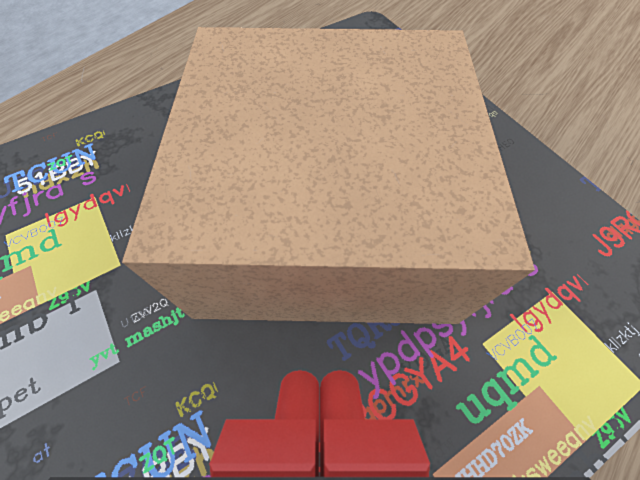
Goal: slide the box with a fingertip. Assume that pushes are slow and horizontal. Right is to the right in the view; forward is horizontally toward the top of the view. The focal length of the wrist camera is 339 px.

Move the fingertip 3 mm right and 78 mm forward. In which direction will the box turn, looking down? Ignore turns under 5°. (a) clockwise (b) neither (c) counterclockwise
b
